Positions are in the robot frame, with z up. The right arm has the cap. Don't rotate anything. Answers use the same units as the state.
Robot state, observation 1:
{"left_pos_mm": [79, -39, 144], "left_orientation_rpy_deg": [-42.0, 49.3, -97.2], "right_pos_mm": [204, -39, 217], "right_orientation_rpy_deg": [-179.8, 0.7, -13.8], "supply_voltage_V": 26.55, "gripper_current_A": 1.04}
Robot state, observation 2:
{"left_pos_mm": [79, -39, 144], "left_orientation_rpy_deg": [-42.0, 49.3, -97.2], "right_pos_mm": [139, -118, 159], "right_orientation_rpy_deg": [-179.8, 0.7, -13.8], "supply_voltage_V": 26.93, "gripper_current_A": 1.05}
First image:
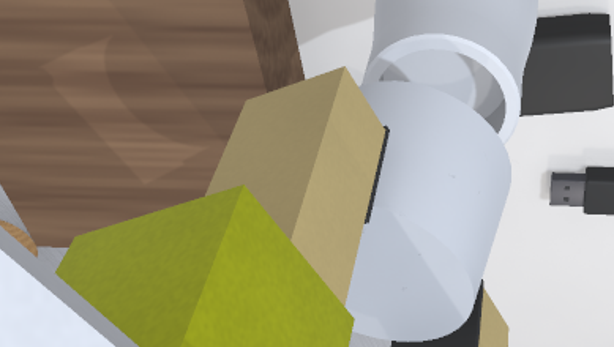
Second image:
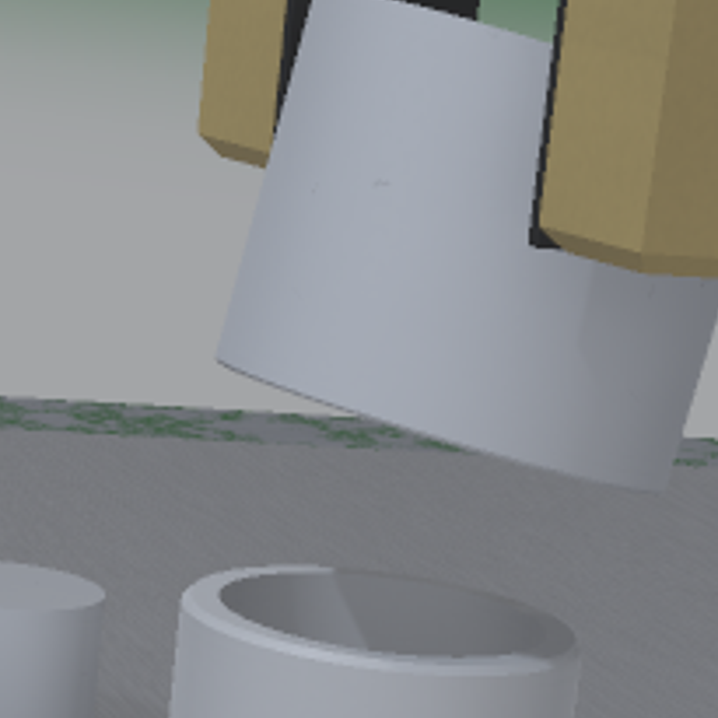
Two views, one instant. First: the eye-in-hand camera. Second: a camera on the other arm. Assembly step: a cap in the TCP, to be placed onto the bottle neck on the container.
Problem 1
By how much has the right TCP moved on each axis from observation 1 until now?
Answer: [-65, -79, -58]
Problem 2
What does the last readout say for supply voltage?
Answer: 26.93 V
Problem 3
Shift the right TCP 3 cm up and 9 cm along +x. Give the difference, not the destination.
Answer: [90, 0, 30]
